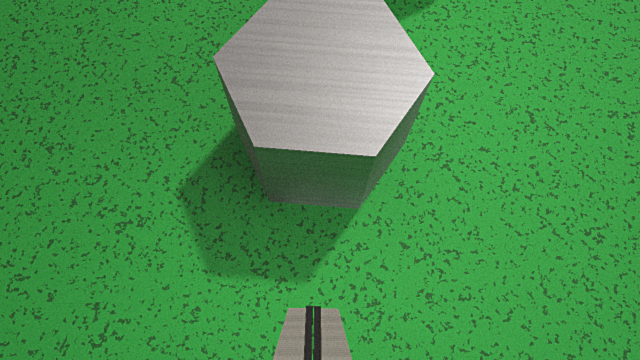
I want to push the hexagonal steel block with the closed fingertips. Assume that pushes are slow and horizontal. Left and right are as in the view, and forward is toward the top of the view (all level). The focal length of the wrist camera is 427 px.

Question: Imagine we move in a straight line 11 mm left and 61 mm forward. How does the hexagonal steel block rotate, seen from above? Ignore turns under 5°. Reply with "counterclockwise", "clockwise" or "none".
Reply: clockwise

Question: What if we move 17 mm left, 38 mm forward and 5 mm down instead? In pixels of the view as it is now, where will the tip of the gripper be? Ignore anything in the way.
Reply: (250, 176)
